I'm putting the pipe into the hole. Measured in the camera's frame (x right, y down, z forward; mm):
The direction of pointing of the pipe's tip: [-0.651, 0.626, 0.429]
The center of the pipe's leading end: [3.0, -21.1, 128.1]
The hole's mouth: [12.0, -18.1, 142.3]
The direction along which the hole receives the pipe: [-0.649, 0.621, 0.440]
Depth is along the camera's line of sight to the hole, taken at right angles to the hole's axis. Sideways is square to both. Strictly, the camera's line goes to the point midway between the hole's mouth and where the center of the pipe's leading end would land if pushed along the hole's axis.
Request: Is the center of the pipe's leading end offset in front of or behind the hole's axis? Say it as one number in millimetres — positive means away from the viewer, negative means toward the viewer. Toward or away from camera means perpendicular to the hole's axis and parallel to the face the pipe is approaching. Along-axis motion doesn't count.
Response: -14.1
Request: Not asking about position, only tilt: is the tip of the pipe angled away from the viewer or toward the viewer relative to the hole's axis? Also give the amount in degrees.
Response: Toward, 1°
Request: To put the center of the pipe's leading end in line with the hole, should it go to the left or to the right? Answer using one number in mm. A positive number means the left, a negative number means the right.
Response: -9.4
